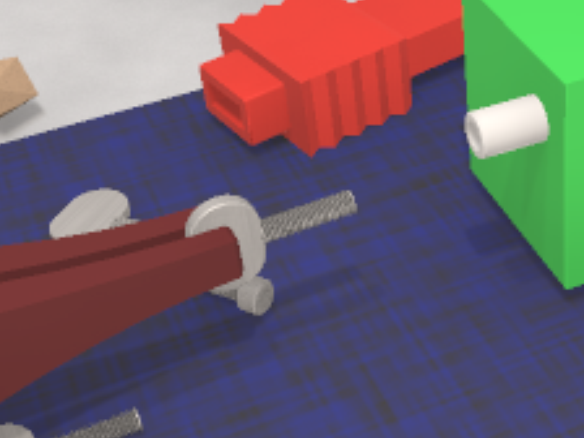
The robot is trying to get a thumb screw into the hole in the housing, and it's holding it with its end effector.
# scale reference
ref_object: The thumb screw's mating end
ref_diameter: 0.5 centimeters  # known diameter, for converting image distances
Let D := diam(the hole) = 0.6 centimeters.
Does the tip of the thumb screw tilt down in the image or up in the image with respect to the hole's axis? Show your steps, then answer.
Tip at (351,201)
20 mm back along its center line: (258,233)
If it were straight, that would be at (255,229)
The difference has a component of 4.6 px down in the image
At about 5.12 px/mm, that's 4.6 / 5.12 = 0.9 mm
Its back end leans asin(0.9 / 20) = 3° that way, so its tip points up in the image
Answer: up

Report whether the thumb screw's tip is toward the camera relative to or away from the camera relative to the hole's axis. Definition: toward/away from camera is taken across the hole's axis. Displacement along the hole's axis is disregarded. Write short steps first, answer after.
Tip at (351,201), hole at (473,136)
Gap along the axis ≈ 23.9 mm
Pushed straight in, it lands at (461,168)
Its miss has a component of 21.4 px away from the camera
Scale that way ≈ 1.56 px/mm
Offset = 21.4 / 1.56 = 13.7 mm
Answer: away

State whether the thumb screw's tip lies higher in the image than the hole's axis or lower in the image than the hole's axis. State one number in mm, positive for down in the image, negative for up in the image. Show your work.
Tip at (351,201), hole at (473,136)
Gap along the axis ≈ 23.9 mm
Pushed straight in, it lands at (461,168)
Its miss has a component of 28.0 px down in the image
Scale that way ≈ 5.02 px/mm
Offset = 28.0 / 5.02 = 5.6 mm
Answer: 5.6
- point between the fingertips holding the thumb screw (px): (230,237)
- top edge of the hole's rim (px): (469,121)
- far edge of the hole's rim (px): (469,137)
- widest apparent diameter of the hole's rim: 31 px
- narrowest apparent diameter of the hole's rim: 10 px
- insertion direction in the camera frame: [0.92, -0.28, 0.26]
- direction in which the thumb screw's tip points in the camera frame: [0.89, -0.32, 0.31]
